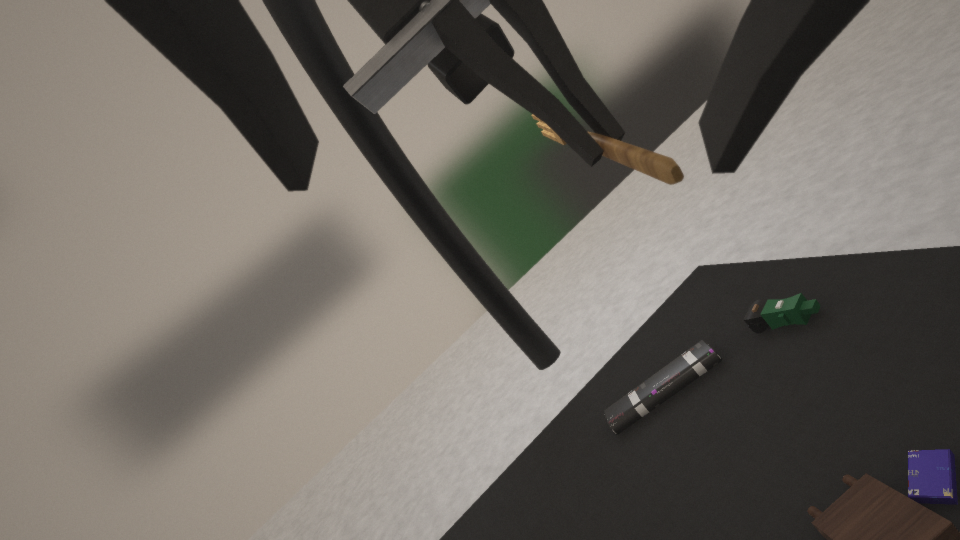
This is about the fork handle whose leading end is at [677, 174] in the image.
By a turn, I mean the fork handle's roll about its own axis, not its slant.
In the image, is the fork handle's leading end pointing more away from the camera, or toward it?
toward

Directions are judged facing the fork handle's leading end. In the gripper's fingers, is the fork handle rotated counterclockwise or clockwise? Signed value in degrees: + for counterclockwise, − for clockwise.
-6.6
